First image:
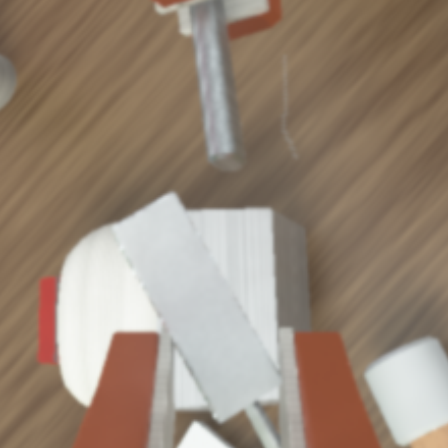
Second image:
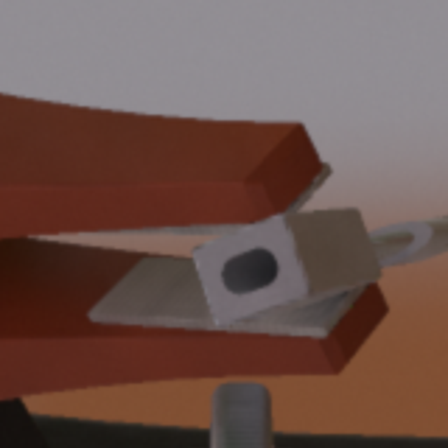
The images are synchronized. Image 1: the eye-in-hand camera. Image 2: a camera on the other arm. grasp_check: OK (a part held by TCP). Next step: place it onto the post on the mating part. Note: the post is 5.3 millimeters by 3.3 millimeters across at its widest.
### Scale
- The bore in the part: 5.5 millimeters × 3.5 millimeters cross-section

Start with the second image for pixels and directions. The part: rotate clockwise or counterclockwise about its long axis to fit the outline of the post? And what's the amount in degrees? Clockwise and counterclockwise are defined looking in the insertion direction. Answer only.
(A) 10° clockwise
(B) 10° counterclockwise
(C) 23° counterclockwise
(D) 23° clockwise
C
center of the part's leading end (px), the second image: (249, 271)
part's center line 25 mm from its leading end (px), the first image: (262, 424)
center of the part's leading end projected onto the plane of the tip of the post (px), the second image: (250, 282)
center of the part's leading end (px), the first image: (142, 213)

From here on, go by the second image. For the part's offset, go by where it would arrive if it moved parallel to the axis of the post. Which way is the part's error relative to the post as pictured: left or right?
Right

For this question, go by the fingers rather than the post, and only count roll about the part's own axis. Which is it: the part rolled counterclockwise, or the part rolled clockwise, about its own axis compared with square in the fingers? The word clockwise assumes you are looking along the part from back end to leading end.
clockwise

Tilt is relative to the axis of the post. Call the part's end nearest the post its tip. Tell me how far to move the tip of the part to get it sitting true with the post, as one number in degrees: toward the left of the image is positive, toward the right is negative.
-21°

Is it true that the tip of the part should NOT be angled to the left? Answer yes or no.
yes
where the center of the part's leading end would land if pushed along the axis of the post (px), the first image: (140, 191)
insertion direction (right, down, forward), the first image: [-0.11, -0.87, 0.48]

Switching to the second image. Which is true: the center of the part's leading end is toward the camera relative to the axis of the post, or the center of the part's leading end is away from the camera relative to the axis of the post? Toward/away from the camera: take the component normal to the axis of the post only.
toward

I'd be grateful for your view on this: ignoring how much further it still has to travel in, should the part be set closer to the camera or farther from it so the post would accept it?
farther
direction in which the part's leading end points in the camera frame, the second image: [-0.38, -0.08, -0.92]
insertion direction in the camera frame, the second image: [-0.01, 0.22, -0.97]
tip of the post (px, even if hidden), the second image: (241, 397)
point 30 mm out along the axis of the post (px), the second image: (240, 271)
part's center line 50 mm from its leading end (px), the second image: (401, 244)
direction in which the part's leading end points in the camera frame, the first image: [-0.51, -0.83, 0.21]

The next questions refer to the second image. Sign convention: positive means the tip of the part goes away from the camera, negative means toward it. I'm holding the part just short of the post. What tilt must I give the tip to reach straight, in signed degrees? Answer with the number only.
18

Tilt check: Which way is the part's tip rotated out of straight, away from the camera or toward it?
The tip is rotated 18° toward the camera.
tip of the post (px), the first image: (227, 164)
